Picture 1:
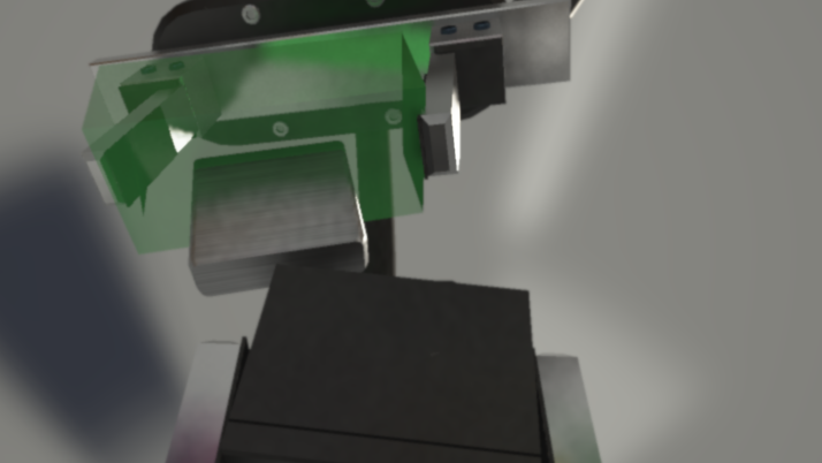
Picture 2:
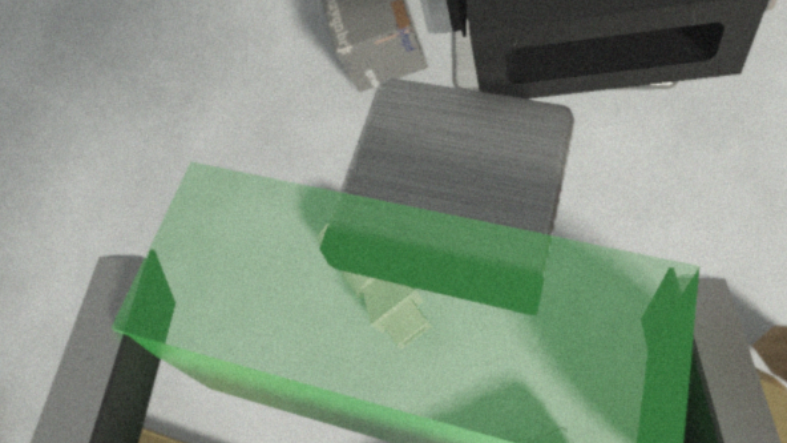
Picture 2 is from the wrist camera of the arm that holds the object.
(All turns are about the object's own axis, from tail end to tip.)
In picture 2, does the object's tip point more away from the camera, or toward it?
Away
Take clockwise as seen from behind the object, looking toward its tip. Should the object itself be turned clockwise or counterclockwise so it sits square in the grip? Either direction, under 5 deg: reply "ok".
Clockwise
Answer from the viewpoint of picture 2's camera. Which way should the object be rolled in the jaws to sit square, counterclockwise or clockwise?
Clockwise
